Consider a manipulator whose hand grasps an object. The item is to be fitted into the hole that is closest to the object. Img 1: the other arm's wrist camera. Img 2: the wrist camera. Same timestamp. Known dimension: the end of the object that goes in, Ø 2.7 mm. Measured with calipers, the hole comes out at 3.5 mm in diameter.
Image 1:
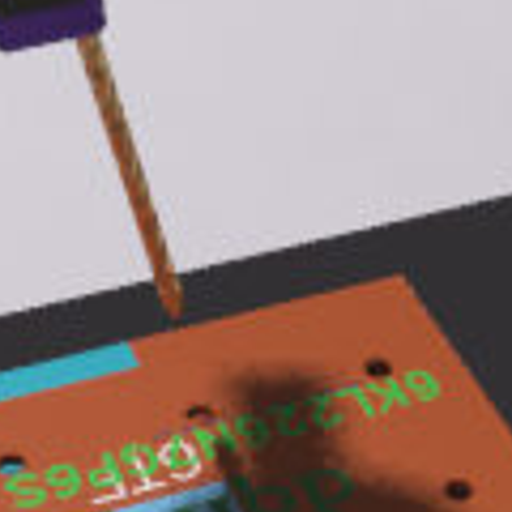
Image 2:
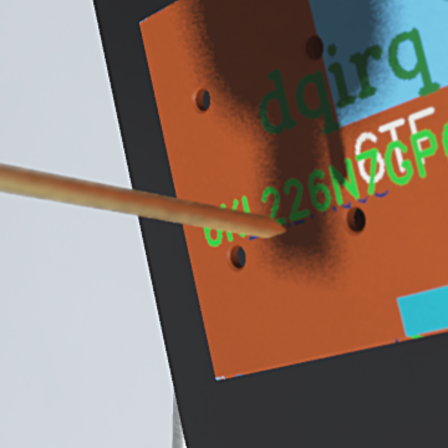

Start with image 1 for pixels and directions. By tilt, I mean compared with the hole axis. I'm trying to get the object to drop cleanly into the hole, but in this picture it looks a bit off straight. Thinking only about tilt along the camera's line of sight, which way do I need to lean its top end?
Away from the camera
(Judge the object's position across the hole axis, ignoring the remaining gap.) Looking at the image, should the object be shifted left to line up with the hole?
No
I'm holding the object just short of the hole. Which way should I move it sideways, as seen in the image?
Right.
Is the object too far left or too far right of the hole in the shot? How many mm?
Left, 2 mm
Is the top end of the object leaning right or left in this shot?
Left.
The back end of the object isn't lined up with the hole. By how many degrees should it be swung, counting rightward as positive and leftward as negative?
+10°
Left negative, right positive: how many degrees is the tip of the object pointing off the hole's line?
10°
